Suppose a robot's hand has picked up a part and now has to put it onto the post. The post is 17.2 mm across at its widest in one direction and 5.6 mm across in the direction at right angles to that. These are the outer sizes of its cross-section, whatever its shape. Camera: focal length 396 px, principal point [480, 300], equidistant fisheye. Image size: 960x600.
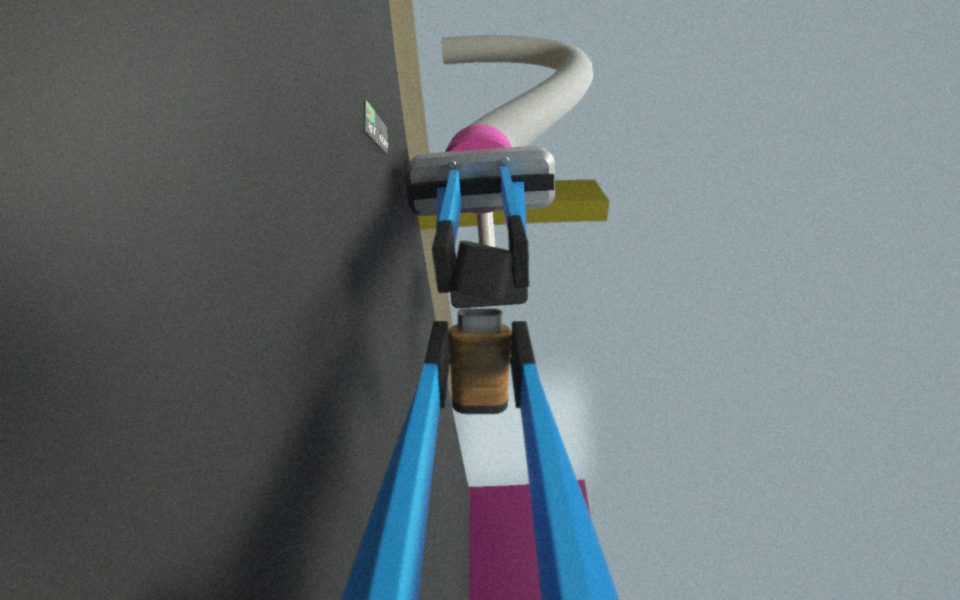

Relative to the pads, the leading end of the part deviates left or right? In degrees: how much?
16 degrees left
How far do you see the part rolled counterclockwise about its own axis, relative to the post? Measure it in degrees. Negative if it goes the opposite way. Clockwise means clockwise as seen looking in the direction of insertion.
-3
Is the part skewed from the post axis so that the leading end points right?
no
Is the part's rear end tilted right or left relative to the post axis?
right
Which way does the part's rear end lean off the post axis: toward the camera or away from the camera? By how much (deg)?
10 degrees away
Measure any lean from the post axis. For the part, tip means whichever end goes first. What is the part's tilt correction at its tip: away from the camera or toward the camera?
The tip needs 10° away from the camera.
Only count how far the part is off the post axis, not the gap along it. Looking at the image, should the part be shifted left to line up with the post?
No
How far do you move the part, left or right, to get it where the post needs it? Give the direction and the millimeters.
1.2 mm right
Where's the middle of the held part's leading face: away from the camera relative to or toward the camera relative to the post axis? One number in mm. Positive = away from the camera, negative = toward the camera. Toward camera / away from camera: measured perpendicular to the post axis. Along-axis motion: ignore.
4.5
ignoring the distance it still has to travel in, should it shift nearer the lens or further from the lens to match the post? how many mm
nearer the lens, 4.5 mm
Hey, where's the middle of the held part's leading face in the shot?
[476, 293]
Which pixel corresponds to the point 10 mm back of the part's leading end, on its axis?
[482, 268]
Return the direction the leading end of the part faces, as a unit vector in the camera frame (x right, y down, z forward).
[-0.21, 0.94, 0.28]
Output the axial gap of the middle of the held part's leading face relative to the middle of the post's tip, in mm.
5.7
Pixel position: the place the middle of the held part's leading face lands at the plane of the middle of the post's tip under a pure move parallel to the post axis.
[476, 306]
